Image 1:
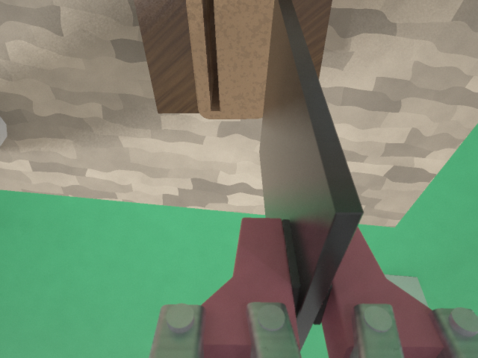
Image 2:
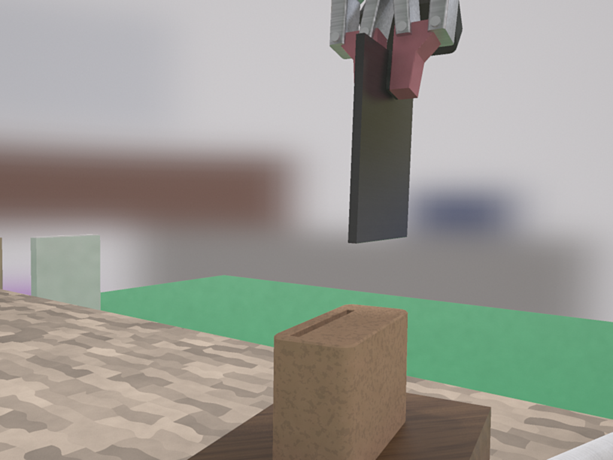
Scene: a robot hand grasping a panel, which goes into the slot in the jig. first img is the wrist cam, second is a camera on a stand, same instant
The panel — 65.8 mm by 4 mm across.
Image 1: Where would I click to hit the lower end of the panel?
(271, 85)
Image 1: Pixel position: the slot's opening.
(211, 52)
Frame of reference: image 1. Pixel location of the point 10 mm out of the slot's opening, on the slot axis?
(210, 63)
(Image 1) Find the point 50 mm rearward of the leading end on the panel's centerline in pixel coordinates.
(287, 183)
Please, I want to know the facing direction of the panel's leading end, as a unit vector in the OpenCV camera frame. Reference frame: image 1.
[-0.02, -0.72, 0.69]
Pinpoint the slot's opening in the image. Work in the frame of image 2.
(325, 321)
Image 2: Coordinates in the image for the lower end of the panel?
(380, 239)
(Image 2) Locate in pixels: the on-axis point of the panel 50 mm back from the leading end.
(385, 133)
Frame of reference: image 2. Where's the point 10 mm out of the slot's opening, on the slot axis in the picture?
(325, 300)
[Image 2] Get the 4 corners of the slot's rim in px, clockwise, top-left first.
(288, 335), (346, 309), (355, 310), (298, 336)
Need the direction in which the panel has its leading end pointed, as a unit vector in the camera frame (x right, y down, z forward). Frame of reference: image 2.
[-0.03, 1.00, 0.05]
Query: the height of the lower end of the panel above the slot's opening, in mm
40.2 mm
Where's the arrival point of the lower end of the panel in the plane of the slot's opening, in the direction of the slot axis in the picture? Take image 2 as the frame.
(379, 324)
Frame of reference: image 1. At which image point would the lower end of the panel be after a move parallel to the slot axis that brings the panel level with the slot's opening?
(265, 36)
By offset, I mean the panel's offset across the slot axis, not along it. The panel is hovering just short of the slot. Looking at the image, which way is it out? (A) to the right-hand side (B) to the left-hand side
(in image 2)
A
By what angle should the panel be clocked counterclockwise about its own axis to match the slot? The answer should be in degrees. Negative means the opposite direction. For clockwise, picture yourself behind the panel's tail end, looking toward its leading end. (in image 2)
+3
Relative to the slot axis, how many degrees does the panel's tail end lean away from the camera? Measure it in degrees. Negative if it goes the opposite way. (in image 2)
0
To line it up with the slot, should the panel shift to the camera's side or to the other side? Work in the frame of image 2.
the other side
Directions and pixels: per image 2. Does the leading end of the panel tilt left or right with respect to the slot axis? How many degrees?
left, 1 degree
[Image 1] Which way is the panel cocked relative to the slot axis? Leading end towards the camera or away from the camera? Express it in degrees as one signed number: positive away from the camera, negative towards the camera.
0
